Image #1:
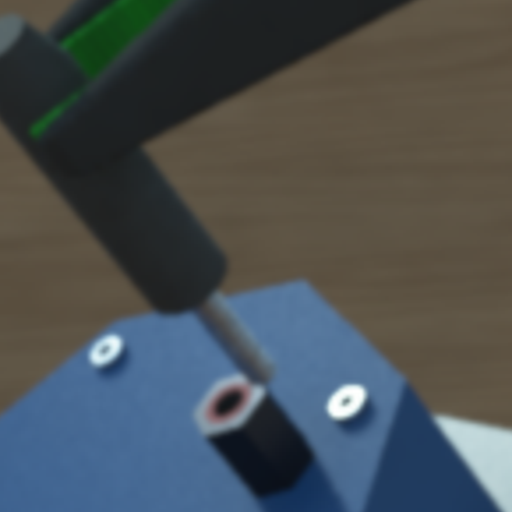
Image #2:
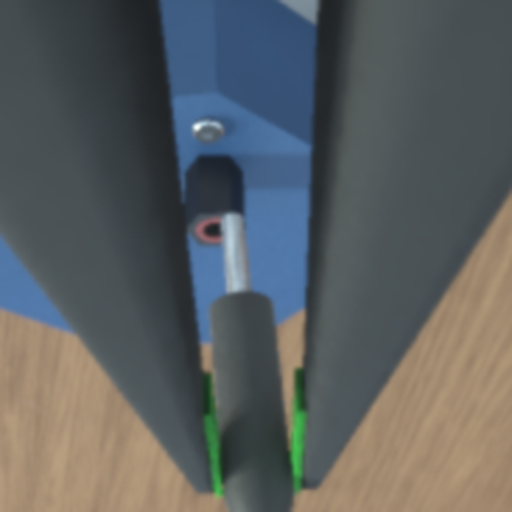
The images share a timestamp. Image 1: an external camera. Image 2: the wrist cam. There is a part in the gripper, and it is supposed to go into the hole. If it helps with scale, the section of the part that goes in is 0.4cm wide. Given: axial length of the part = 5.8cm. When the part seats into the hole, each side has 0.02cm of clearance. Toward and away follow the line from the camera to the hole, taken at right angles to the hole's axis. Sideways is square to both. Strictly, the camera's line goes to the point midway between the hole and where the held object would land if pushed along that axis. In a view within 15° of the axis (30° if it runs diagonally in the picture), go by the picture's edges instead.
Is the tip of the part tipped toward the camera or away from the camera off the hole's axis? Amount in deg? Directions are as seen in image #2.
0 degrees
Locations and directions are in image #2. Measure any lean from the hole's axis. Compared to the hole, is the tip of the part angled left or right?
Left.
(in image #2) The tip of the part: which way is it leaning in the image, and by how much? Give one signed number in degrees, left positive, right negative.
3°
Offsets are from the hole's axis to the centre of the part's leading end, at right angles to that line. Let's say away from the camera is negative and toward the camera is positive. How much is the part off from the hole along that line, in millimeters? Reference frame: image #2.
+6 mm
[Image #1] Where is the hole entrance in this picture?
(228, 403)
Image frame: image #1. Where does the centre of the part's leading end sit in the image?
(265, 377)
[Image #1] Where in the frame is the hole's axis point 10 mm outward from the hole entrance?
(185, 349)
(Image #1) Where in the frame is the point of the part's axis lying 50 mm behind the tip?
(38, 91)
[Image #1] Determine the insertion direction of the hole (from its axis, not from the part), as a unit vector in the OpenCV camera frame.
[0.50, 0.64, 0.59]
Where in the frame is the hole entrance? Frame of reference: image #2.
(215, 230)
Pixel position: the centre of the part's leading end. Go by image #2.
(232, 218)
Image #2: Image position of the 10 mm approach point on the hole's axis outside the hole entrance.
(216, 278)
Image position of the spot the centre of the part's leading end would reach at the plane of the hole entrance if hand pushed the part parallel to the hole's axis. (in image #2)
(232, 209)
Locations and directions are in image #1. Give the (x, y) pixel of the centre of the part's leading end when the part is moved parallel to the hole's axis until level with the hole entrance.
(272, 387)
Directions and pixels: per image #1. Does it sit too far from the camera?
No.
